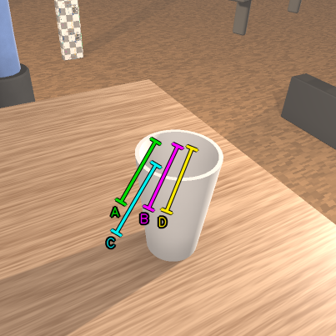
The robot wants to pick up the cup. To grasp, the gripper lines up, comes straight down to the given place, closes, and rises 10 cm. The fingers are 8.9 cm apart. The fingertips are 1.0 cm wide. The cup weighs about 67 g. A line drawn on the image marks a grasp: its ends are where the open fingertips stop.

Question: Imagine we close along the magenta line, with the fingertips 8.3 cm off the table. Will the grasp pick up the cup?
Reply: Yes
